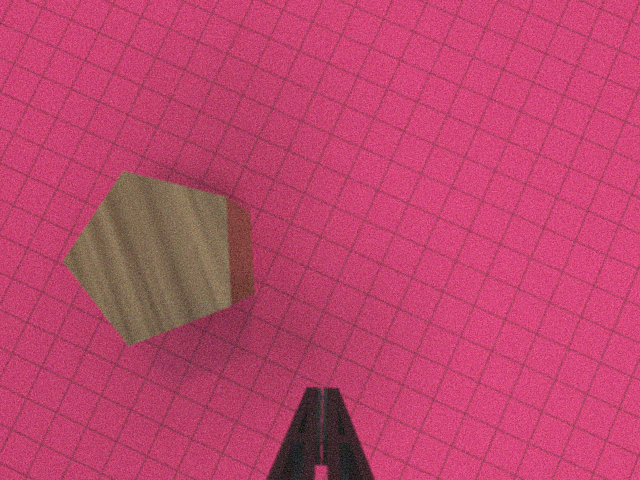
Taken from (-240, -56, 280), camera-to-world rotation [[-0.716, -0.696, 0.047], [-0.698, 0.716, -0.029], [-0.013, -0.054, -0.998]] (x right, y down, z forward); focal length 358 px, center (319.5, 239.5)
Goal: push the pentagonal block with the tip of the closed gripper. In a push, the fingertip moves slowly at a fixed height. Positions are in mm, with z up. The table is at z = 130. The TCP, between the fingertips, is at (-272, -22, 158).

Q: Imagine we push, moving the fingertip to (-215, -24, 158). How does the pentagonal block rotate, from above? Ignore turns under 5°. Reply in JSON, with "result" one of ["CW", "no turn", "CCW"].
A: {"result": "CCW"}
